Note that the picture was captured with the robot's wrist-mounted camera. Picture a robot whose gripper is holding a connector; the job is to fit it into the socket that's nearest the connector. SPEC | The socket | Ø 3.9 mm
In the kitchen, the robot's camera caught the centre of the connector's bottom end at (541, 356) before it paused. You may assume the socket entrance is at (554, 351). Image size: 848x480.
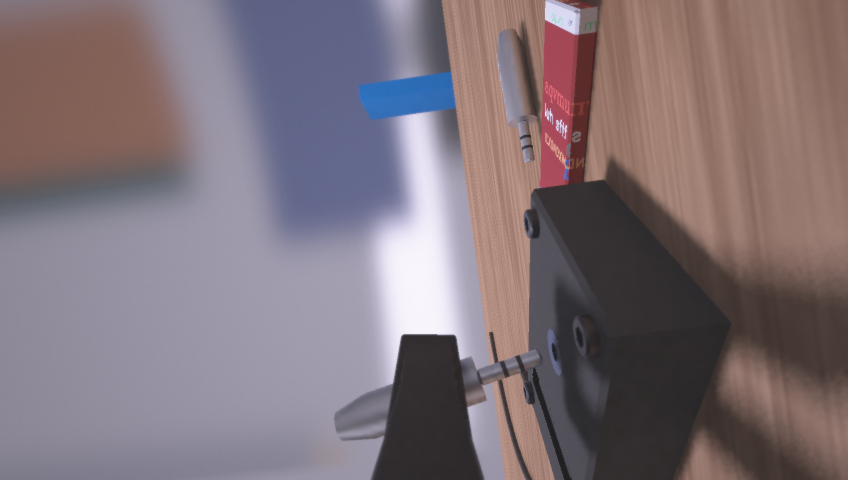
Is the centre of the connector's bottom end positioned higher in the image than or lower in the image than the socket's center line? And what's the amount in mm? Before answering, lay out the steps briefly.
Tip at (541, 356), socket at (554, 351)
Gap along the axis ≈ 3.1 mm
Pushed straight in, it lands at (556, 354)
Its miss has a component of 2.8 px toward the bottom of the picture
Scale that way ≈ 4.92 px/mm
Offset = 2.8 / 4.92 = 0.6 mm
Answer: Lower, 0.6 mm

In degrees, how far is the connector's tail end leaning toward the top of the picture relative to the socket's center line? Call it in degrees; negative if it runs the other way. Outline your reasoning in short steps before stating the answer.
Tip at (541, 356)
30 mm back along its center line: (408, 402)
If it were straight, that would be at (401, 373)
The difference has a component of 30.1 px toward the bottom of the picture
At about 4.9 px/mm, that's 30.1 / 4.9 = 6.1 mm
Its tail end leans asin(6.1 / 30) = 12° that way, so its tip points toward the top of the picture
Answer: -12

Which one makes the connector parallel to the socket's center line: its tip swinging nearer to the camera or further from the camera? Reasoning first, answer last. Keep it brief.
If it were straight, the connector would be seen about 79° from end-on
It's seen about 84° from end-on
Its tail end leans 84 - 79 = 5° further from the camera, so its tip points nearer to the camera
Answer: Further

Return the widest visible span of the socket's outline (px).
19 px

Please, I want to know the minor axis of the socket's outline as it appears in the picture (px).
4 px

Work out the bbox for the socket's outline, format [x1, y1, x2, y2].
[551, 342, 557, 361]

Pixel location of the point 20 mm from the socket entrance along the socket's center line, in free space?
(461, 363)

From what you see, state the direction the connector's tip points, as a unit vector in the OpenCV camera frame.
[0.94, -0.35, -0.06]

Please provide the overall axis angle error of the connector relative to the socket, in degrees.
13°
